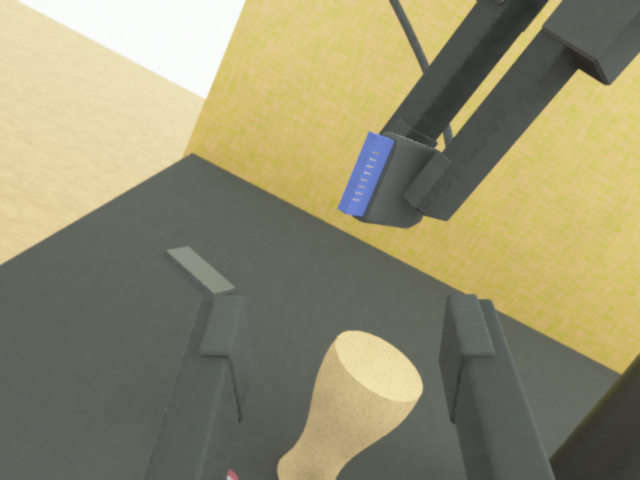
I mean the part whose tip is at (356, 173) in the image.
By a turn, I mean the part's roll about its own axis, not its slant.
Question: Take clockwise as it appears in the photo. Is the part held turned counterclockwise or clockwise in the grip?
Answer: Counterclockwise
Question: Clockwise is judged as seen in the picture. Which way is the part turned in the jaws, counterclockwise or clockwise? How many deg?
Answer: 15° counterclockwise
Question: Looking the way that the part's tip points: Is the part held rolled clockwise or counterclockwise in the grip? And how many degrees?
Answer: 15° clockwise
